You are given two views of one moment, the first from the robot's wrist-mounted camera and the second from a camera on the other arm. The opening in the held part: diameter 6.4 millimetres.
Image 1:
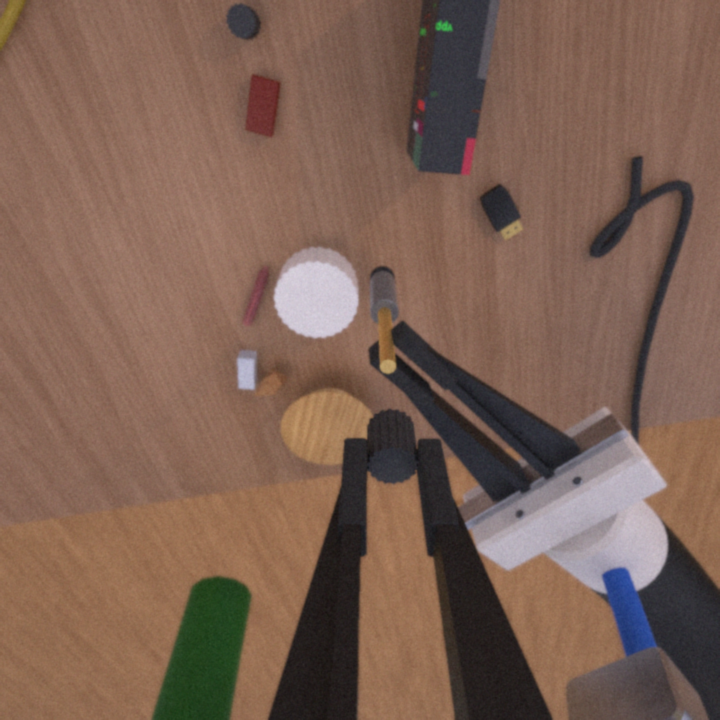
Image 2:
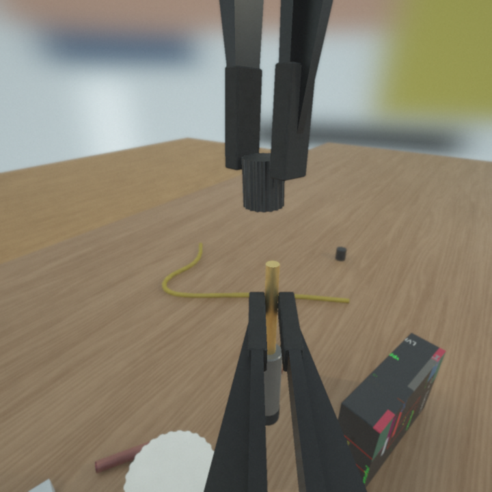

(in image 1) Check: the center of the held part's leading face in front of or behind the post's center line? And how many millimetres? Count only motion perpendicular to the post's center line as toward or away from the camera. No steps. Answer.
7 mm behind

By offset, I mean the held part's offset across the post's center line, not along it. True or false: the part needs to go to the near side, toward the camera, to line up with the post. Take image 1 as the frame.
True

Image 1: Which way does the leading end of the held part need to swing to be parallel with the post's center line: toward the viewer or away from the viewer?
Away

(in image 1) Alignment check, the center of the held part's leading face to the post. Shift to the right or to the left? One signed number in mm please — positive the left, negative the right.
0
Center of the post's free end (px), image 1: (388,366)
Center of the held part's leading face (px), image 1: (390,426)
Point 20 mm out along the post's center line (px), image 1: (390,396)
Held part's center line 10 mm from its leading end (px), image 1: (391,447)
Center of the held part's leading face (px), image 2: (263,205)
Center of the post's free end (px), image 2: (272,264)
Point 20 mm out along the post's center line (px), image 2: (274,221)
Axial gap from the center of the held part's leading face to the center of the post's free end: 28 mm
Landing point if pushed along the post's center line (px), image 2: (262,269)
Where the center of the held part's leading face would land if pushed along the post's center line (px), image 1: (387,381)
